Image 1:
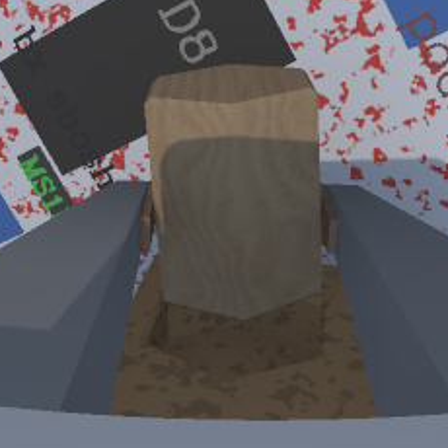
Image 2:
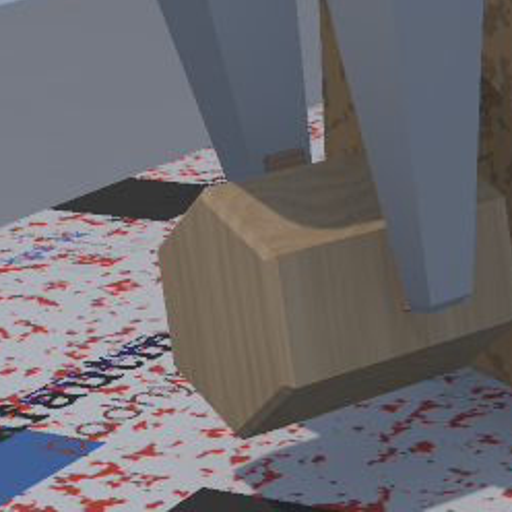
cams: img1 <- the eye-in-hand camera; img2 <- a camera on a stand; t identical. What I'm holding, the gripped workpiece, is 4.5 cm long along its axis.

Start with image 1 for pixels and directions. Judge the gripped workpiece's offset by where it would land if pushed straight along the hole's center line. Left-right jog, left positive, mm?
0.7 mm
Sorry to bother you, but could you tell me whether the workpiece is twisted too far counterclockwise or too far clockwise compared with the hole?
Counterclockwise
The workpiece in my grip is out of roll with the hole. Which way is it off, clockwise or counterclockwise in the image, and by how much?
Counterclockwise, by 9°.
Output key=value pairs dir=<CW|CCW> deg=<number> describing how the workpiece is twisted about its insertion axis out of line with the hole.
dir=CCW deg=9
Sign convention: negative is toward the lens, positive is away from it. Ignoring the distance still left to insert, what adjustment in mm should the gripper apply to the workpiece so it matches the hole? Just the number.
-7.2
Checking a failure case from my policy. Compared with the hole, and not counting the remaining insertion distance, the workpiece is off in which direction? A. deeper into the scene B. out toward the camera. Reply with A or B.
A
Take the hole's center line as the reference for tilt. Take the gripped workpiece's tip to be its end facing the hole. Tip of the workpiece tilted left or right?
Right
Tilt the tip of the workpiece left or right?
Left
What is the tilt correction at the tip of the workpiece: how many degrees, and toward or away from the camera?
2° away from the camera
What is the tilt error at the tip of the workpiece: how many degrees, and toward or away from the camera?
2° toward the camera
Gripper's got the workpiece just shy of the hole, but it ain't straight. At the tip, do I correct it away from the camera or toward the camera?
Away
